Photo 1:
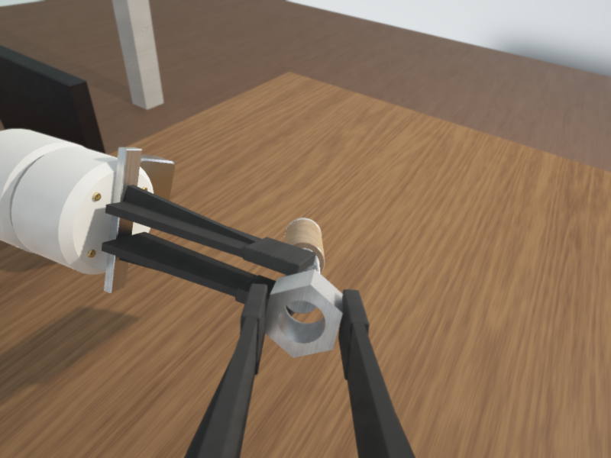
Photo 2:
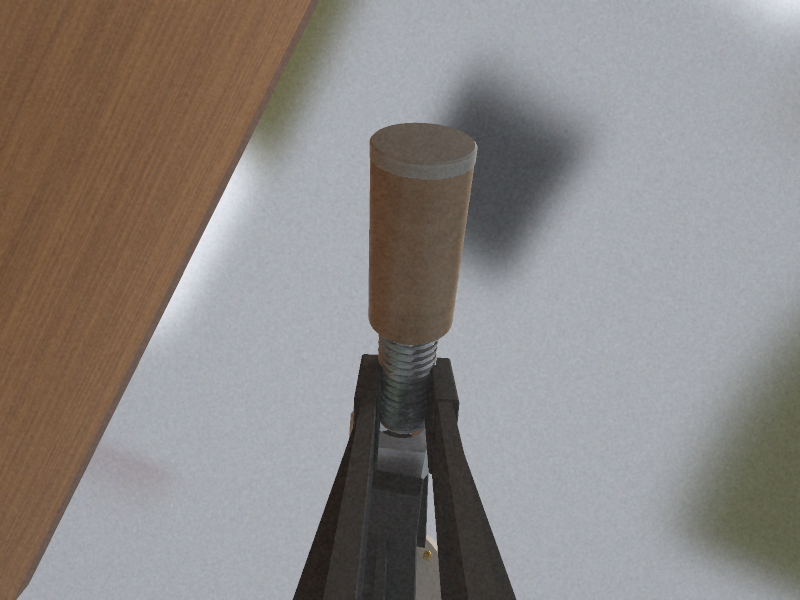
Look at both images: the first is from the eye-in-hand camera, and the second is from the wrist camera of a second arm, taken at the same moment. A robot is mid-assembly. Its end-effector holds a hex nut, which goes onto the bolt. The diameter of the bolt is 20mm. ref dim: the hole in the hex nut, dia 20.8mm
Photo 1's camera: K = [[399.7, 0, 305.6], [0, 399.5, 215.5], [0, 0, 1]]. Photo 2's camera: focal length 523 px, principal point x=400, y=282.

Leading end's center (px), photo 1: x=306, y=303
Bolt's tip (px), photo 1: x=302, y=296
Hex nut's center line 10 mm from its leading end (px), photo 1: x=303, y=314
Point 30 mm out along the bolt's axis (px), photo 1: x=301, y=327
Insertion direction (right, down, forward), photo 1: [0.00, -0.24, 0.97]
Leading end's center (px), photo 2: x=399, y=417
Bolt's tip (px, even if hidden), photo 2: x=403, y=413
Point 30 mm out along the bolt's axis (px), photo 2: x=399, y=462
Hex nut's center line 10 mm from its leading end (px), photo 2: x=397, y=436
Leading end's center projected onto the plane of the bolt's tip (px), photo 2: x=400, y=408
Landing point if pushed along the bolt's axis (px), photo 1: x=306, y=299
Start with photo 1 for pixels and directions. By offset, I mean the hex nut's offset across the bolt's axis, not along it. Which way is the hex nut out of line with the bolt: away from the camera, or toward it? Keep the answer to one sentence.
It is out of line away from the camera.
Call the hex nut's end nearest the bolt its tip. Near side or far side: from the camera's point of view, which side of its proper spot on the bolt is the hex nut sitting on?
Far side
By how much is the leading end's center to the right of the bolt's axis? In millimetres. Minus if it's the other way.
2.0
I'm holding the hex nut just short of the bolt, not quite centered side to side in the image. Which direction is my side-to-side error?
Rightward.
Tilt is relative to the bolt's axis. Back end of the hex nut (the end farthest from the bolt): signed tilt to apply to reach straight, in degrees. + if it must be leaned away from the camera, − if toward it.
-2°
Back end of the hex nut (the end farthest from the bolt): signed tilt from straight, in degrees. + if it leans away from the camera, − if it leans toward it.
2°
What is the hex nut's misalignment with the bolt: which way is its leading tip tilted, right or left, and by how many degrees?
Right, 7 degrees
